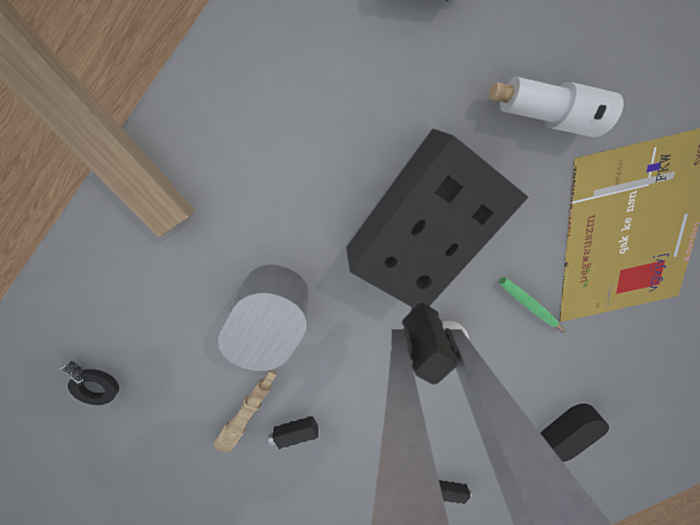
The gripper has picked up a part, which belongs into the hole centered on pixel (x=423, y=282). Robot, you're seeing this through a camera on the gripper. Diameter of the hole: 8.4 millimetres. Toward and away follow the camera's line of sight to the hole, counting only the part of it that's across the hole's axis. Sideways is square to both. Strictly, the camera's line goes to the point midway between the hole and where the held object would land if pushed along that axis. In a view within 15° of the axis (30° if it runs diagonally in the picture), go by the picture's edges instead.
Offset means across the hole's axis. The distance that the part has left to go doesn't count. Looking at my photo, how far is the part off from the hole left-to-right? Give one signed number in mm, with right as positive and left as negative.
-8.8 mm
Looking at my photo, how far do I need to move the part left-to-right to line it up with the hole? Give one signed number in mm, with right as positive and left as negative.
+8.8 mm
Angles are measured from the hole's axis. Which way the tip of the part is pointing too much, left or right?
It points too much to the right.
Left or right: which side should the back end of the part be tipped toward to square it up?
Right
